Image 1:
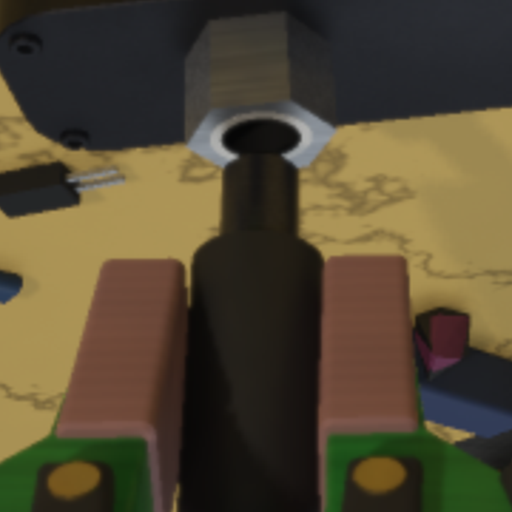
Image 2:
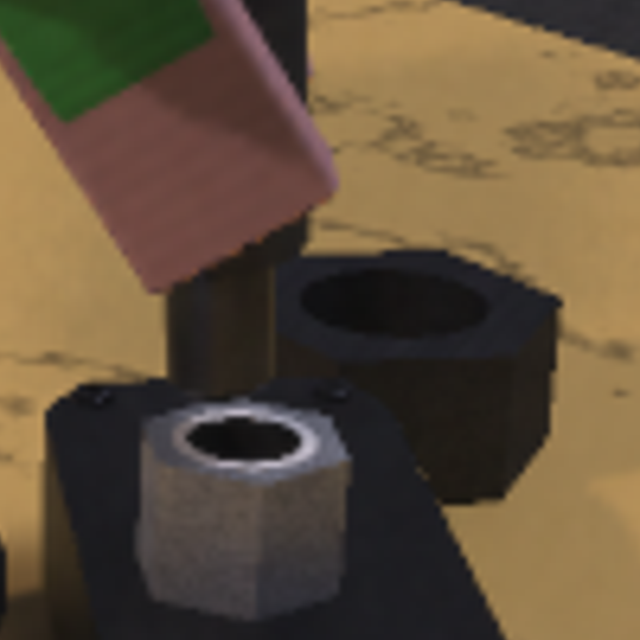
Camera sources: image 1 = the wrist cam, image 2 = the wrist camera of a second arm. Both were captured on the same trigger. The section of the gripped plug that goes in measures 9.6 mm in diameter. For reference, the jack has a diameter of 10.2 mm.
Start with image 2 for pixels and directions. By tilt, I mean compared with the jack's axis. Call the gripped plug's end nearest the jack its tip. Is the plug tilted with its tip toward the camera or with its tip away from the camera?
It's tilted 4° with its tip away from the camera.

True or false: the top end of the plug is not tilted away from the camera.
True

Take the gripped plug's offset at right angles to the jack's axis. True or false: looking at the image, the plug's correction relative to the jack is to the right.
True

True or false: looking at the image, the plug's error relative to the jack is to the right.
False

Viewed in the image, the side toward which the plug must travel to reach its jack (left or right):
Right

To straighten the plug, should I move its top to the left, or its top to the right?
Top to the right
